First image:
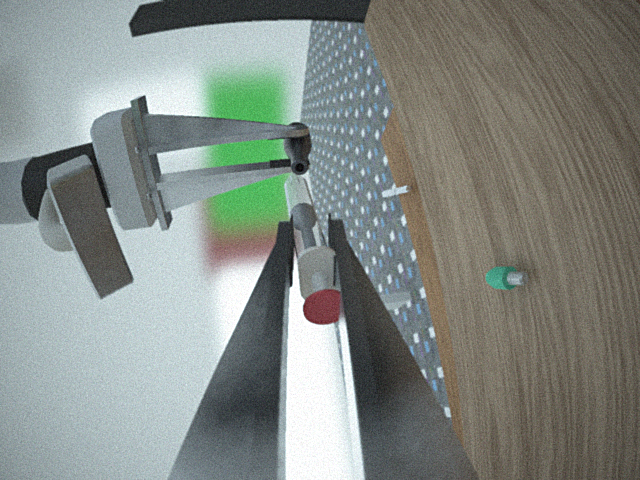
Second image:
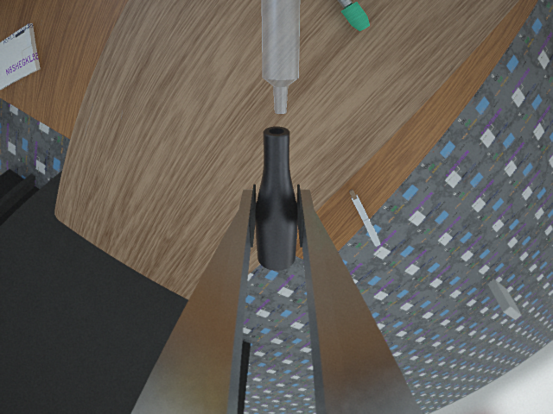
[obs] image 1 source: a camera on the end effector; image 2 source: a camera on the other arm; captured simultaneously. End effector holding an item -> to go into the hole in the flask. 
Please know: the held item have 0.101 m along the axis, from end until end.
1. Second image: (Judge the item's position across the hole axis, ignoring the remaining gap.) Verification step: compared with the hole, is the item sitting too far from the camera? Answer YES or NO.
NO

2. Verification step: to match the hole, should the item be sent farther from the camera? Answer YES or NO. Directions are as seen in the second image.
YES

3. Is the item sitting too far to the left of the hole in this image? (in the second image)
No

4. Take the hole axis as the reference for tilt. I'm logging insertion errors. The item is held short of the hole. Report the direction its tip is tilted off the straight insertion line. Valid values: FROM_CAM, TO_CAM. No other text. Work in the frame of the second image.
TO_CAM

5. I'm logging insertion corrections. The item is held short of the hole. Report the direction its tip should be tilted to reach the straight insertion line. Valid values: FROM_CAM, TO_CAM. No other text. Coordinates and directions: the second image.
FROM_CAM
